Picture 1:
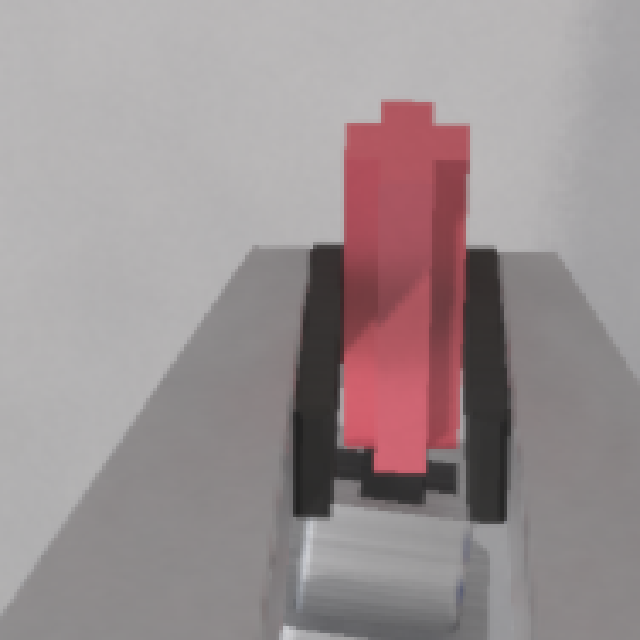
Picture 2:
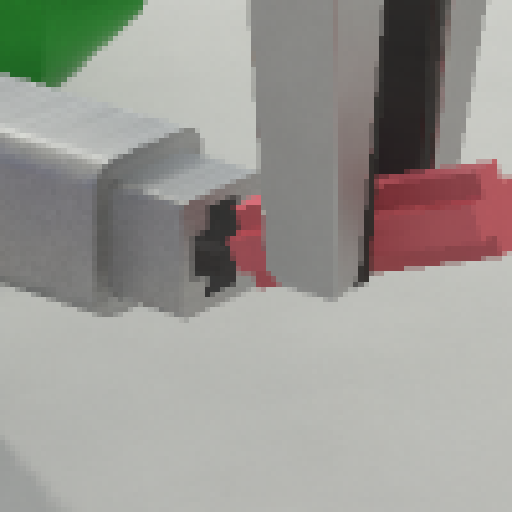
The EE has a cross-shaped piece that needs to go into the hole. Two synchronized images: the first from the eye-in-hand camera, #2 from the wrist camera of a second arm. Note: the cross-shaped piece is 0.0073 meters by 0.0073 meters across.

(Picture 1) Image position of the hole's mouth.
[394, 470]
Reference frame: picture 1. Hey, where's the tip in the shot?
[401, 429]
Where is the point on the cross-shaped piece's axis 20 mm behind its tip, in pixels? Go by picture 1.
[405, 199]
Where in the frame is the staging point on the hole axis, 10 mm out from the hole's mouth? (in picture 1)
[413, 332]
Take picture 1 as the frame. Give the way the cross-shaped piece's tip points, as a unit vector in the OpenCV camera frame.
[-0.01, 0.80, 0.60]
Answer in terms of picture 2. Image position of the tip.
[255, 242]
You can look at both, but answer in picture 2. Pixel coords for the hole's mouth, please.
[221, 245]
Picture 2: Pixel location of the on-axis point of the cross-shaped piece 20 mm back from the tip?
[451, 214]
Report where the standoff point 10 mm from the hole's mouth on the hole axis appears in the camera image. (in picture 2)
[314, 274]
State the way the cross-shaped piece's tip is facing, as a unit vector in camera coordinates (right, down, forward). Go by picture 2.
[-0.79, 0.14, 0.60]
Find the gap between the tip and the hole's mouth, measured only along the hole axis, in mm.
3.7 mm
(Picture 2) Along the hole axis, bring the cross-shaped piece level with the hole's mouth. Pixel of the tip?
[221, 231]
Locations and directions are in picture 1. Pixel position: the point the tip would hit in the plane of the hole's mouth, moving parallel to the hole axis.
[393, 480]
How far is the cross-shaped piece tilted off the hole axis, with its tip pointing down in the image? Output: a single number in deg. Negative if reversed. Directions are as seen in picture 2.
+20
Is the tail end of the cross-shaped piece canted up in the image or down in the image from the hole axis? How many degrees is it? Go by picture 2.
up, 20°
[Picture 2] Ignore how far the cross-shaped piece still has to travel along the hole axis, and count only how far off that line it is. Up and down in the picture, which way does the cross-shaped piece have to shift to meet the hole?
Down
